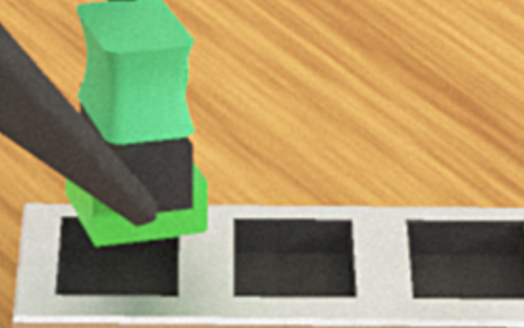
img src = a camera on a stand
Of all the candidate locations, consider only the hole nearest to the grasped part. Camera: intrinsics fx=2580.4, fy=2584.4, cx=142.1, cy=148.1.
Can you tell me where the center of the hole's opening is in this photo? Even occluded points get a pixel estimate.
[118, 255]

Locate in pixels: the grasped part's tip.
[135, 217]

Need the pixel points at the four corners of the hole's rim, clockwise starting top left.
[63, 218], [177, 219], [175, 294], [57, 293]

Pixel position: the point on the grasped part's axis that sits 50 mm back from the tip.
[134, 32]

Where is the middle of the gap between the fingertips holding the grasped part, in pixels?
[151, 115]

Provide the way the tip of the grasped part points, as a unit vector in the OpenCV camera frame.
[0.01, 0.92, 0.39]

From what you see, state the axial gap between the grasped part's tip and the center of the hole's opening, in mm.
13 mm

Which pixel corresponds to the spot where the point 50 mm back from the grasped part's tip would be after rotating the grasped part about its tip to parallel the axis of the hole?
[133, 58]

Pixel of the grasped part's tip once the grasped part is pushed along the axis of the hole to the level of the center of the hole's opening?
[136, 256]

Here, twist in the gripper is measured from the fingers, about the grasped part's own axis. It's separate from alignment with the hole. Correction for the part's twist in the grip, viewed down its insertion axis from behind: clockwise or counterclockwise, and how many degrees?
Clockwise 17°

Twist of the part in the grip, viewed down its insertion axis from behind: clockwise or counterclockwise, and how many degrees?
Counterclockwise 17°

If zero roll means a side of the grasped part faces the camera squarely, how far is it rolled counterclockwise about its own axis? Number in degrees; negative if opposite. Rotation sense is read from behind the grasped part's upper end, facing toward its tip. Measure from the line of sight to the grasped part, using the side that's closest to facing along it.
14

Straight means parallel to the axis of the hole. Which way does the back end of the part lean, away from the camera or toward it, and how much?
Away from the camera, 15 degrees.

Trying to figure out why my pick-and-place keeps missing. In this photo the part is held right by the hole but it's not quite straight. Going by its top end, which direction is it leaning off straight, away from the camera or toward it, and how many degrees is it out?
Away from the camera, 15°

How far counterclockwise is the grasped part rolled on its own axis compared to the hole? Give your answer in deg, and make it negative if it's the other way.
16

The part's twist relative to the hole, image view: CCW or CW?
CCW

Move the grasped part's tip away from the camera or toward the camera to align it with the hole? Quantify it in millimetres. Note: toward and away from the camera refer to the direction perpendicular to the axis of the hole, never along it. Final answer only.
away, 1 mm
